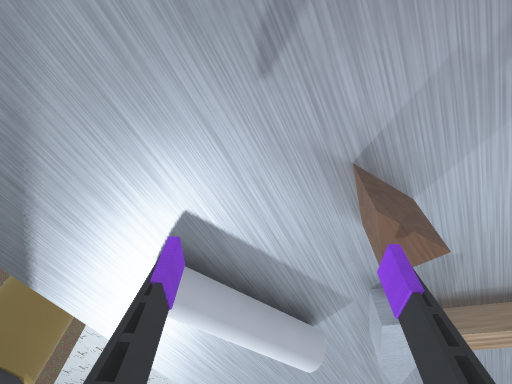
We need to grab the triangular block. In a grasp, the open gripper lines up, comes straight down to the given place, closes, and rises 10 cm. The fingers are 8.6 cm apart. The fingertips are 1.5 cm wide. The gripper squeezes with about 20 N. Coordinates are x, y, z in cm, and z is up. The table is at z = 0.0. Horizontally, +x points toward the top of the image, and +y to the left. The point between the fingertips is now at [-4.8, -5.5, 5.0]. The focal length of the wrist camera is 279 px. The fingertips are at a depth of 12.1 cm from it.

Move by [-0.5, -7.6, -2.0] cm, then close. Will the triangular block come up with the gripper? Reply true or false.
true
